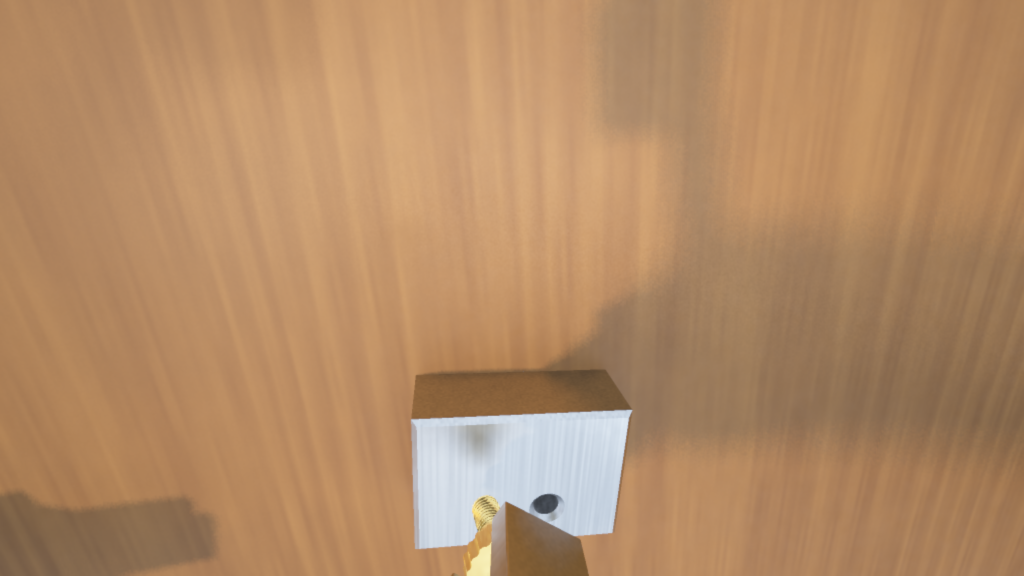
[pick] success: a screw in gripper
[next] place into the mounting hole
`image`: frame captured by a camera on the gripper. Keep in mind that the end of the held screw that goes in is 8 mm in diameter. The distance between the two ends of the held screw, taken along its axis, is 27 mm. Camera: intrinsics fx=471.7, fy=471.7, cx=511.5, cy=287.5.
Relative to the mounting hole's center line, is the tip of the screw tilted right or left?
left
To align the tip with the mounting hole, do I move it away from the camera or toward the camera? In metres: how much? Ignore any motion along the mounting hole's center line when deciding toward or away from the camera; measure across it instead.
away, 0.0184 m
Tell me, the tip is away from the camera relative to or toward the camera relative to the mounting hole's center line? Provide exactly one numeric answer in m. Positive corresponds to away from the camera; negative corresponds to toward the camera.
-0.0184
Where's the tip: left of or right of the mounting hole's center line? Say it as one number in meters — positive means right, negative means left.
-0.0187
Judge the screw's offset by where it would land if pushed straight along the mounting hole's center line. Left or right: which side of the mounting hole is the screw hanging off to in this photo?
left
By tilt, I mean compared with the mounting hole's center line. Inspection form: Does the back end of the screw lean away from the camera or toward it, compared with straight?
The back end leans 10° toward the camera.
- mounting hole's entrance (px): [547, 508]
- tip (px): [485, 507]
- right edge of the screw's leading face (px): [497, 503]
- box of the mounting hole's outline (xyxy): [534, 497, 559, 518]
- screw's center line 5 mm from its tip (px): [488, 517]
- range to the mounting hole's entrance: 17.3 cm
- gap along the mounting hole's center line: 0.0124 m
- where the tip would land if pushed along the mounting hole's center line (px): [481, 477]
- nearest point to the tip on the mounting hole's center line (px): [555, 539]
